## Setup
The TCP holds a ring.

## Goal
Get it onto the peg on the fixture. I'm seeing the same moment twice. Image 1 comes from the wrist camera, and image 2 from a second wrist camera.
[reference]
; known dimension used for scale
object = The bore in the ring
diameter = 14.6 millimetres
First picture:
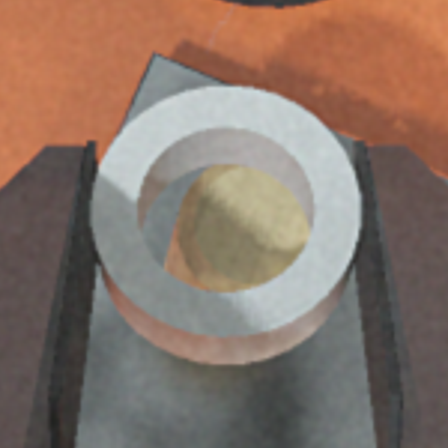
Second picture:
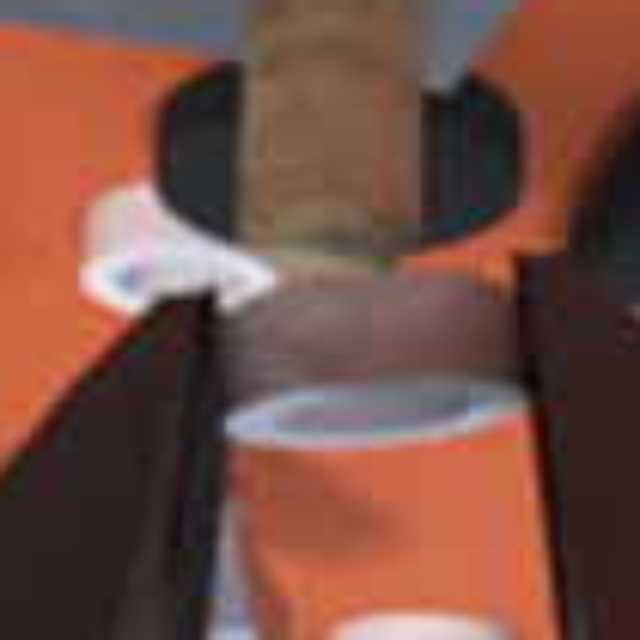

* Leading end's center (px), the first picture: [225, 242]
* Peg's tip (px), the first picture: [255, 224]
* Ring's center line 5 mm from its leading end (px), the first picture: [225, 221]
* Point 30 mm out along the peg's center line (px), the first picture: [298, 125]
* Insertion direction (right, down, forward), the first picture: [-0.09, 0.25, 0.96]
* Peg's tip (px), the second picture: [329, 255]
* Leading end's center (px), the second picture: [365, 310]
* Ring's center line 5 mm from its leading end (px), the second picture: [372, 376]
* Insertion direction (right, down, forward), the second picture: [0.01, -0.94, 0.34]
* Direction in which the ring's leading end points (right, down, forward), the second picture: [-0.09, -0.97, 0.24]
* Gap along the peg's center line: 5.7 mm
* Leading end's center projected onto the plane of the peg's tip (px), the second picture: [366, 238]
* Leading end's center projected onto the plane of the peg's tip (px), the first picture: [219, 257]
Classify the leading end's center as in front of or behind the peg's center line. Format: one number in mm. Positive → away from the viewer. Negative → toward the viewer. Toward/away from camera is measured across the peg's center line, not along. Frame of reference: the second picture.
-3.4
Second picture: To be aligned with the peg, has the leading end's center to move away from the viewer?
Yes
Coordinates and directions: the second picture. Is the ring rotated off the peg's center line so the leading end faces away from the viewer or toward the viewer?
Toward
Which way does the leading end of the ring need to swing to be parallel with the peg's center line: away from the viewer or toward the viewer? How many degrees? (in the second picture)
6° away
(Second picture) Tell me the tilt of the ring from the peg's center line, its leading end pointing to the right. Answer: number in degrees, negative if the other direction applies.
-6
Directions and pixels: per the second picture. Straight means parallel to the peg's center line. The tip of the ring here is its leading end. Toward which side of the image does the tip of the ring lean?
Left
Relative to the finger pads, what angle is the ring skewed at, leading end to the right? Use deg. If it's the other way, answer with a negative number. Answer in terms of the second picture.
0
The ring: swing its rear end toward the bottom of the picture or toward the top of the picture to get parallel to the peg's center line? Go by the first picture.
Down
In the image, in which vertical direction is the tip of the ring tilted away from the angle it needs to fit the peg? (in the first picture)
Down
